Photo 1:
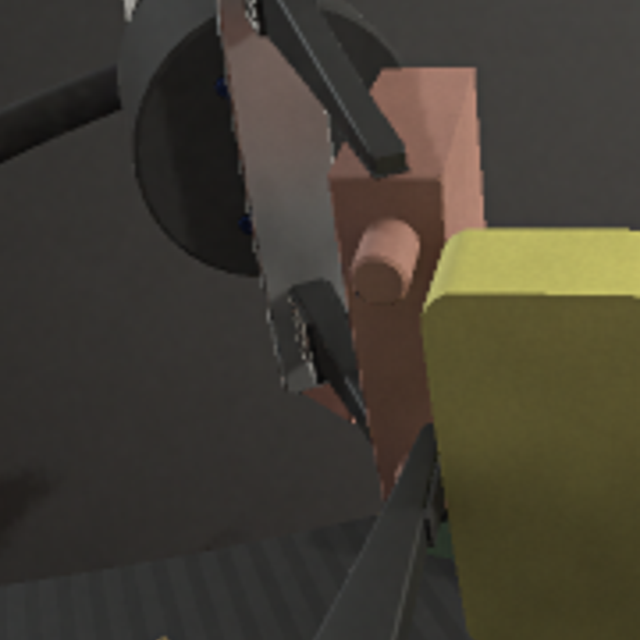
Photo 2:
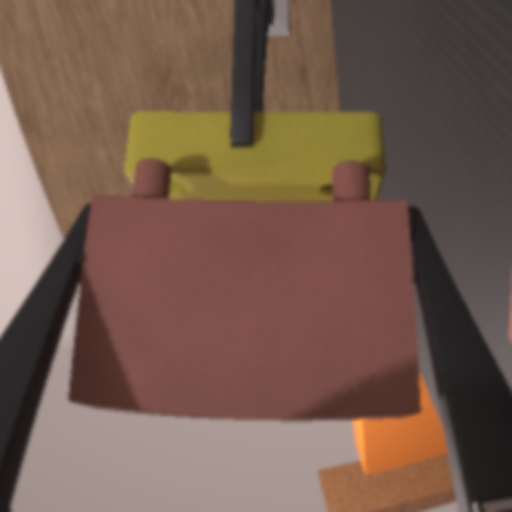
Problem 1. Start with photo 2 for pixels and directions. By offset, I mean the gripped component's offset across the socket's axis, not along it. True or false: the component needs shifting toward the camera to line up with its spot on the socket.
False
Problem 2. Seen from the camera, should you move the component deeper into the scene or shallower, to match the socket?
Deeper
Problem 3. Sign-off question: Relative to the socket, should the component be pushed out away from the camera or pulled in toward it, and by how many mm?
Out away from the camera, 22 mm
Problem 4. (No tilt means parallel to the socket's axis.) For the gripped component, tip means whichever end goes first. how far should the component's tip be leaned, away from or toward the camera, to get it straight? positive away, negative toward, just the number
-3°
